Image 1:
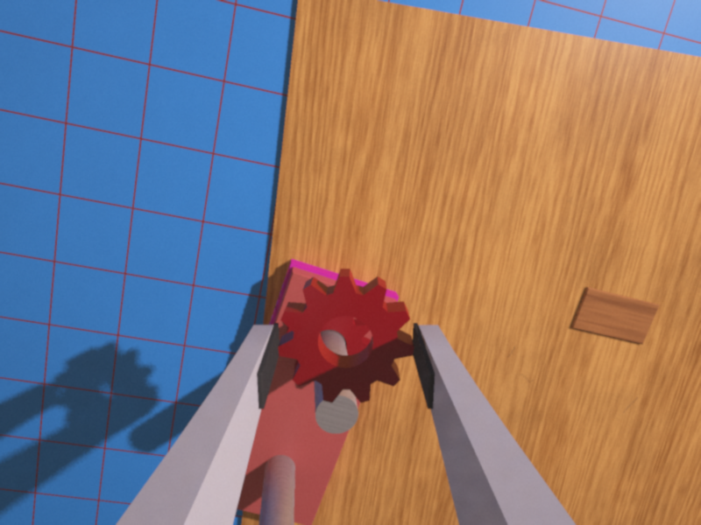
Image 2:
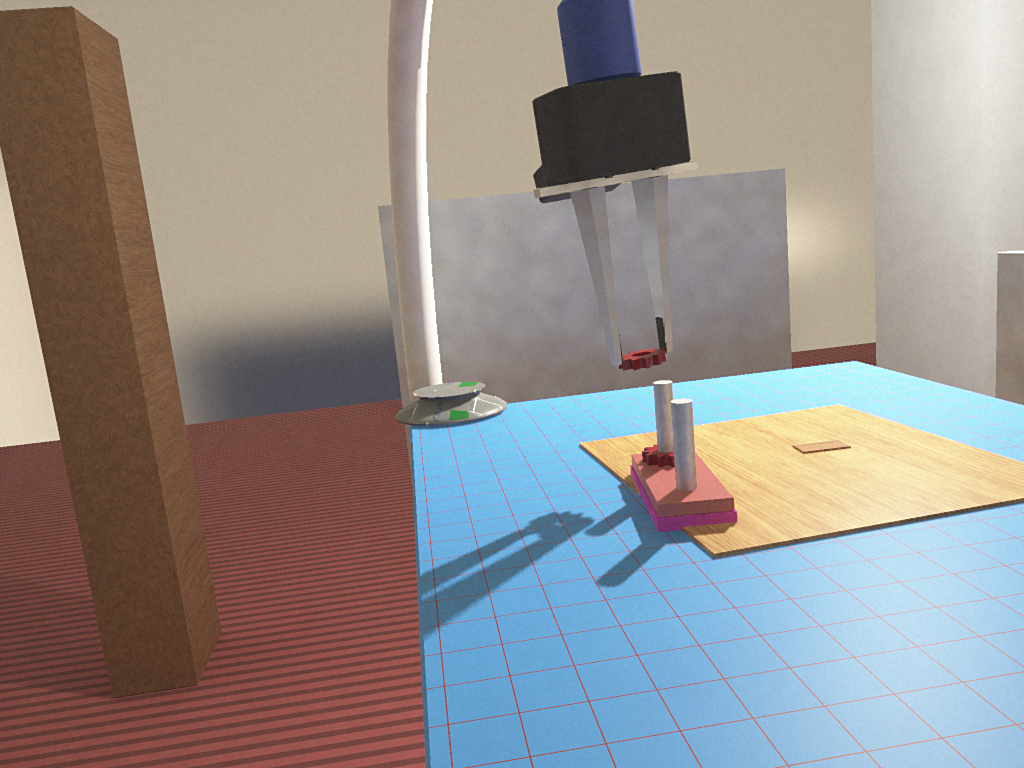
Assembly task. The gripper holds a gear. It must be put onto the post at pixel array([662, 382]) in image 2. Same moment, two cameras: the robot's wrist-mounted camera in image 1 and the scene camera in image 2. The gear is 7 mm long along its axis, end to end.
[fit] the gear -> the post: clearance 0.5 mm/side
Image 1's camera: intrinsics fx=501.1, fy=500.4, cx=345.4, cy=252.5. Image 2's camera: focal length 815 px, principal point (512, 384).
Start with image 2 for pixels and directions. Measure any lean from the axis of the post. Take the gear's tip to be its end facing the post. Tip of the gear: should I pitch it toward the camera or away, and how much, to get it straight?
Toward, 2°
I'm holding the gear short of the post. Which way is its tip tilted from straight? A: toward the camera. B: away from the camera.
B
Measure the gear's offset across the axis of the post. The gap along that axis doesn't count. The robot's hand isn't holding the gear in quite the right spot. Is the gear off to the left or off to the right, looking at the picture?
It's off to the left.
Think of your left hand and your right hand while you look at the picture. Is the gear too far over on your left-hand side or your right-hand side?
It's too far over on the left-hand side.
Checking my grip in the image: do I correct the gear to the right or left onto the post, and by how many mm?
Right, 13 mm
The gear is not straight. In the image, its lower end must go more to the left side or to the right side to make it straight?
left
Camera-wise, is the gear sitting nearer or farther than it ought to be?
farther
